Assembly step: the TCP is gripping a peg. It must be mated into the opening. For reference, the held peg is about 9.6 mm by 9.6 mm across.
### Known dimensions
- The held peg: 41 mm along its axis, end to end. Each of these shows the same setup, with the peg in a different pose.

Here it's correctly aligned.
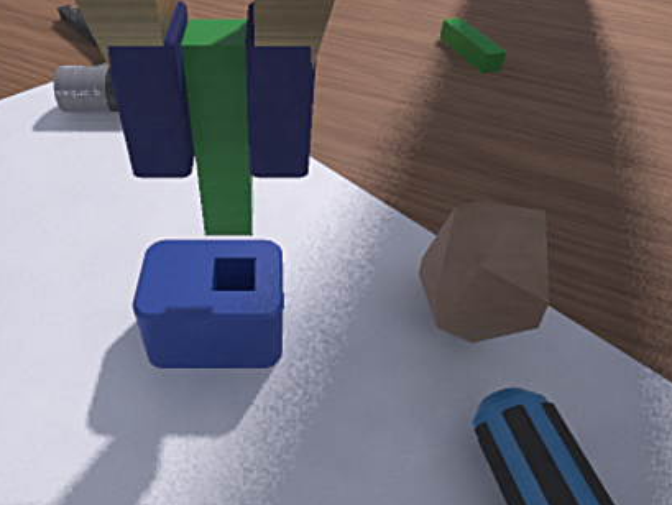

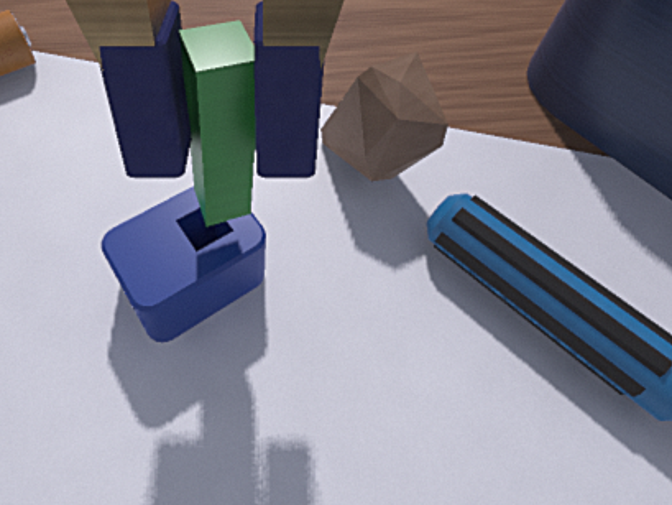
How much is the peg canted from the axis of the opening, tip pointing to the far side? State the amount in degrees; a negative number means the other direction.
-1.5
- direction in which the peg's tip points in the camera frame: [-0.07, 0.59, 0.80]

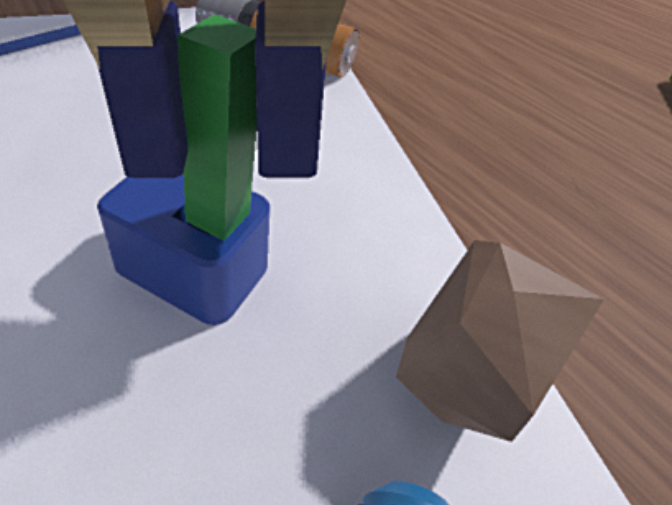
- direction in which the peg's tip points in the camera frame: [-0.08, 0.73, 0.67]

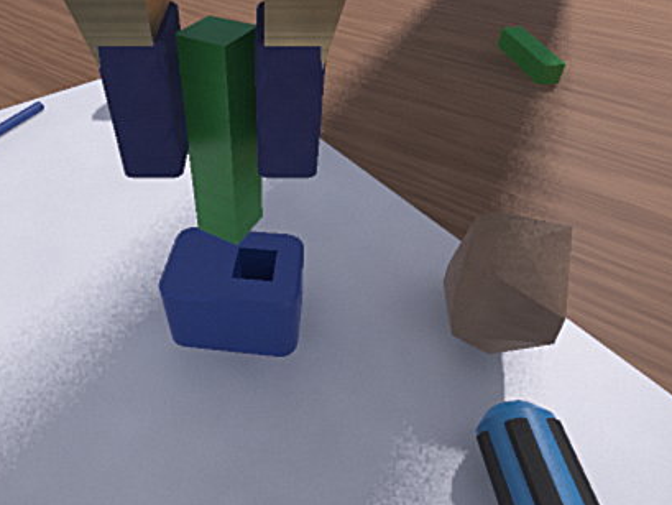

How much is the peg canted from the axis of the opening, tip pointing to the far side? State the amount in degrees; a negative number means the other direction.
-2.4
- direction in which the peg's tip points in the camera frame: [0.01, 0.78, 0.62]

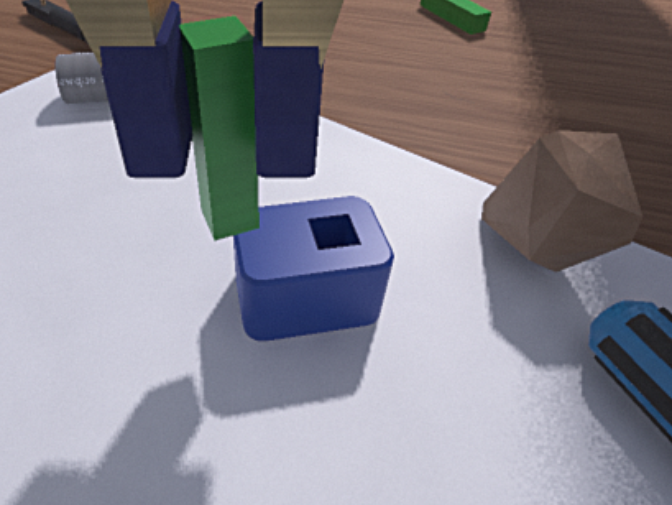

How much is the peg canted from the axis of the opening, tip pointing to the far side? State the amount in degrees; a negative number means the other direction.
0.0
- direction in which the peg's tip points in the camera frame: [0.00, 0.75, 0.66]

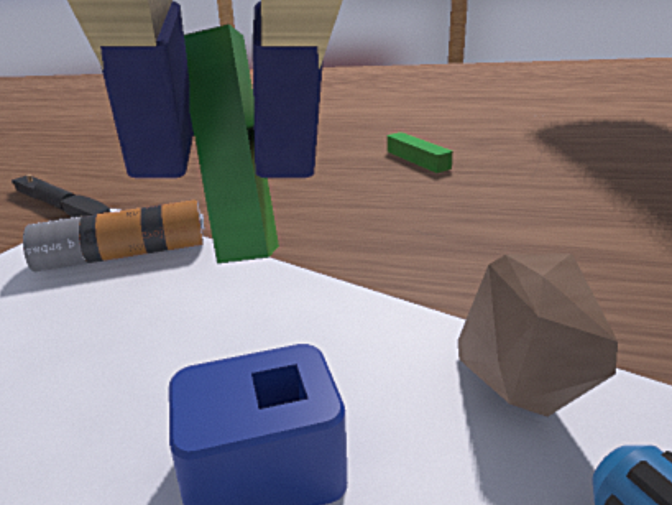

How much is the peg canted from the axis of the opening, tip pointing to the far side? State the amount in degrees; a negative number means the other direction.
-19.8
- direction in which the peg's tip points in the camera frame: [0.17, 0.98, 0.06]
